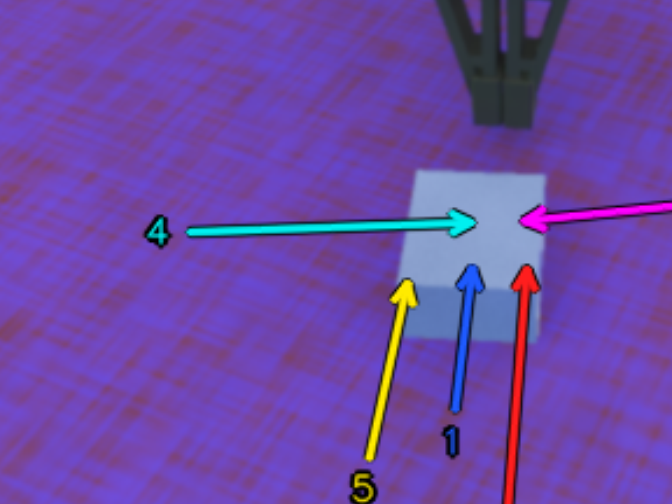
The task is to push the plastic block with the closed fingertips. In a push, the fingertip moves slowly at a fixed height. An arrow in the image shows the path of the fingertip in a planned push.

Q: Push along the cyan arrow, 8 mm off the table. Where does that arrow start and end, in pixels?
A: From (190, 232) to (471, 222)

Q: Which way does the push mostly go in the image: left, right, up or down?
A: right

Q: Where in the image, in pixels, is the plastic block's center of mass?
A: (475, 254)

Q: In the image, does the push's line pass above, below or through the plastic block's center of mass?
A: Above it

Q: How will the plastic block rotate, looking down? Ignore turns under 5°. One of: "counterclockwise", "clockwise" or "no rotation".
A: clockwise
